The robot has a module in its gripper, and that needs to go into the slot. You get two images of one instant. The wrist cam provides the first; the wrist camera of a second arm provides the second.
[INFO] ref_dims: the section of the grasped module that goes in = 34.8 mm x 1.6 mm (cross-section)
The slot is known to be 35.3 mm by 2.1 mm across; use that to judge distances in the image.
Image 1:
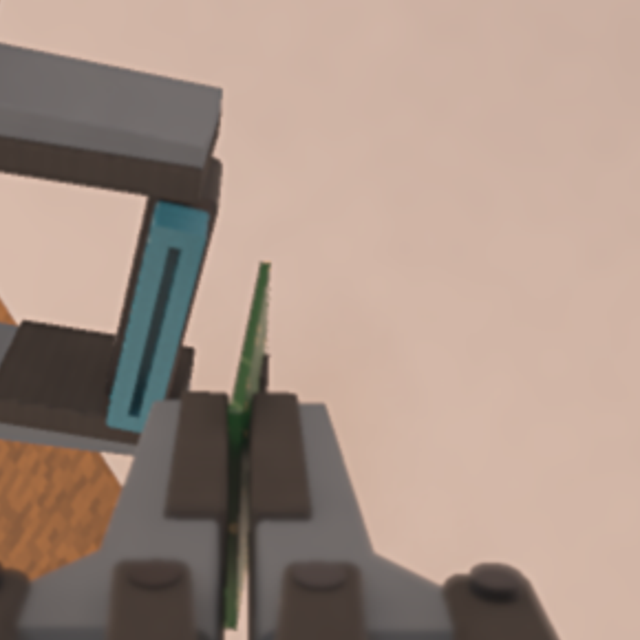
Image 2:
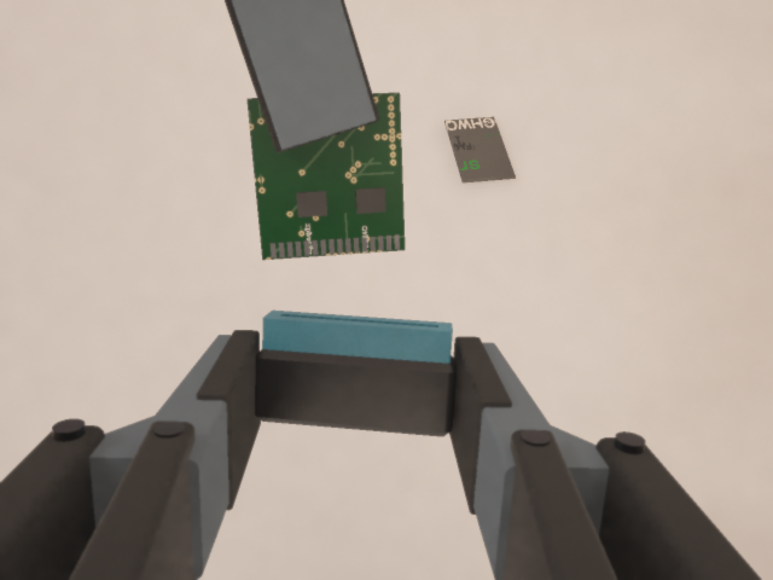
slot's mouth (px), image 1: [153, 336]
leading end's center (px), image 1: [262, 363]
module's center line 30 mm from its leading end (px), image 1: [239, 489]
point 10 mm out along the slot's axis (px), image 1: [146, 376]
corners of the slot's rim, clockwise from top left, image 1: [168, 246], [182, 249], [139, 418], [127, 415]
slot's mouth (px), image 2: [358, 320]
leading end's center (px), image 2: [334, 254]
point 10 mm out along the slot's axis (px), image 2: [360, 276]
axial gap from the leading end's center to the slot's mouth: 12.1 mm
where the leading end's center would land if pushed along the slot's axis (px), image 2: [332, 303]
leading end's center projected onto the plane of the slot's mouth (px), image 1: [263, 315]
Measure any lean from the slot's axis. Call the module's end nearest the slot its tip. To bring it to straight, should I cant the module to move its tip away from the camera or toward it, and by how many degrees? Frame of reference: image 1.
Tip toward the camera, 6°
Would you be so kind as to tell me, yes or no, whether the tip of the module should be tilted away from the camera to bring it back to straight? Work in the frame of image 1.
No
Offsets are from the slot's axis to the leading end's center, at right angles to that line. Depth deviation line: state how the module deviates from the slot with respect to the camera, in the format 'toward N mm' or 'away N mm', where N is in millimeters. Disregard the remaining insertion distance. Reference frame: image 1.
toward 6.4 mm
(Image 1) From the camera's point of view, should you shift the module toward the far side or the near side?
The far side
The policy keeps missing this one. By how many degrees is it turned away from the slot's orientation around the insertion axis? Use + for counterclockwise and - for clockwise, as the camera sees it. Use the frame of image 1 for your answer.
13°
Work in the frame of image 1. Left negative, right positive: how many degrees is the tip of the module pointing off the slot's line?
5°
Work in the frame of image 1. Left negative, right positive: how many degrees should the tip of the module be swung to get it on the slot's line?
-5°
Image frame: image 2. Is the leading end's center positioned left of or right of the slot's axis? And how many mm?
left, 6.3 mm
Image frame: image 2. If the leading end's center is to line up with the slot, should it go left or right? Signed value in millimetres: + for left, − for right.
-6.3
